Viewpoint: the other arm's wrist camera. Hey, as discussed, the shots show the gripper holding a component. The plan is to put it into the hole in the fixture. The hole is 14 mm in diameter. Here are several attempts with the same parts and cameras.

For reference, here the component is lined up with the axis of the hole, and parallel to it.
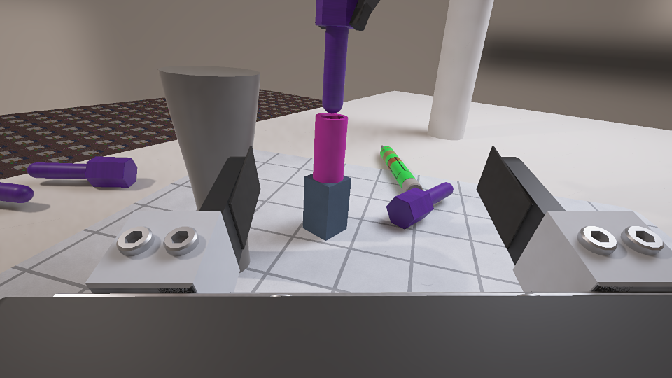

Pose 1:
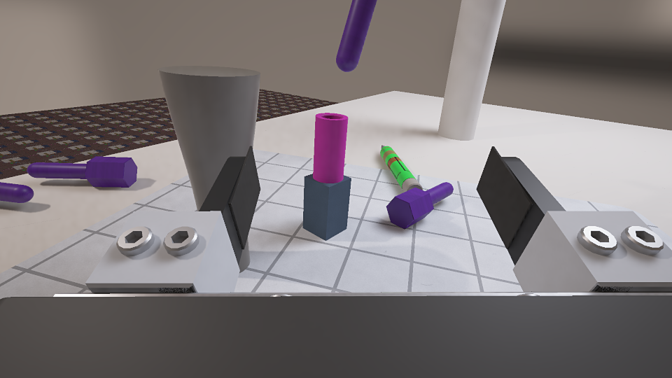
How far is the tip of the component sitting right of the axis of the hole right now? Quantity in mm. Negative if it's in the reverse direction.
5.8
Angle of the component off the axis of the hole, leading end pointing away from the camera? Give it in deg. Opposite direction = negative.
-11
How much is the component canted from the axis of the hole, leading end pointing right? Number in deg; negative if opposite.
-13
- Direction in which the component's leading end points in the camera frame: [-0.29, 0.93, 0.21]

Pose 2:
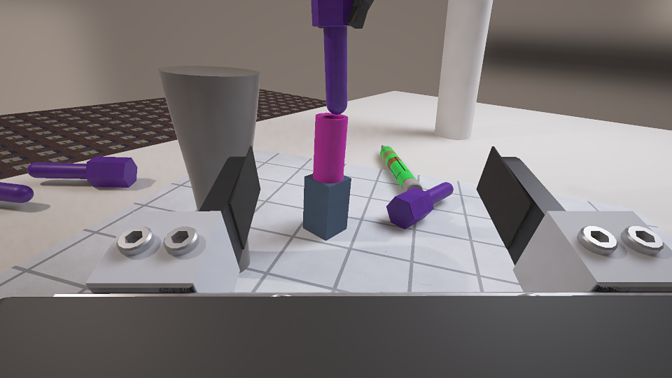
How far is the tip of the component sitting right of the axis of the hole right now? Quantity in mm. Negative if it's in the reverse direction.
3.3
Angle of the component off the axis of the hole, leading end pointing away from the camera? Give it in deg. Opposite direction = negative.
3
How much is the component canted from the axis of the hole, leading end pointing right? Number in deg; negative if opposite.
5
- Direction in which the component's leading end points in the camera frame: [0.02, 0.89, 0.45]

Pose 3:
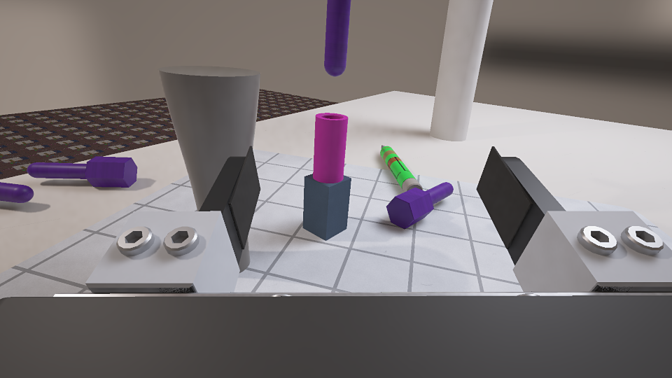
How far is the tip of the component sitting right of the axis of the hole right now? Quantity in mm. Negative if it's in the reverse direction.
0.0
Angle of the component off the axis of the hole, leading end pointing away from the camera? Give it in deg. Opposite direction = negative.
0
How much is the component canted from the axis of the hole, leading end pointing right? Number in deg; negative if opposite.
0
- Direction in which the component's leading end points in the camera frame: [-0.07, 0.91, 0.40]

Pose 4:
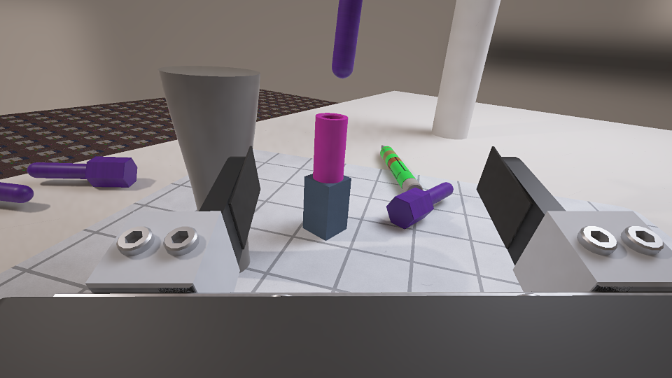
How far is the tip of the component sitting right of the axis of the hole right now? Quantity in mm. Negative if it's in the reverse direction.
4.4
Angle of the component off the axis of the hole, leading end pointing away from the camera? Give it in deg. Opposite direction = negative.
-3
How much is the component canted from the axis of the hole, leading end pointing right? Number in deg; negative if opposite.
-3
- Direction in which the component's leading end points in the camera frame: [-0.13, 0.93, 0.35]

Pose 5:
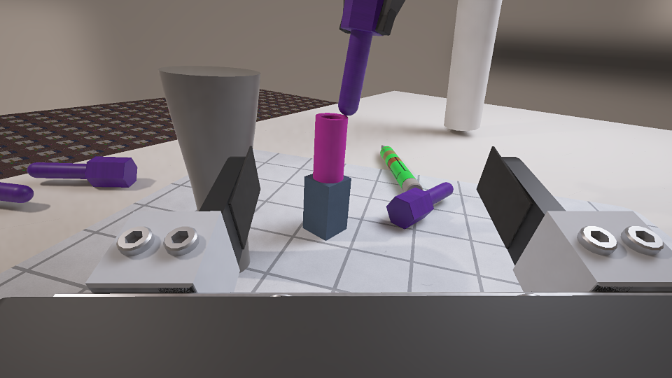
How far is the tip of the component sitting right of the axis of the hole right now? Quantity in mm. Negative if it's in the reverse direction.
9.7
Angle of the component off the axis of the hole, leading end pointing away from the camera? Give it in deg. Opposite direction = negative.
-2
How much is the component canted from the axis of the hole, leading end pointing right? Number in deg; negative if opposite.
-6
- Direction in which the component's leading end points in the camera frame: [-0.18, 0.92, 0.36]
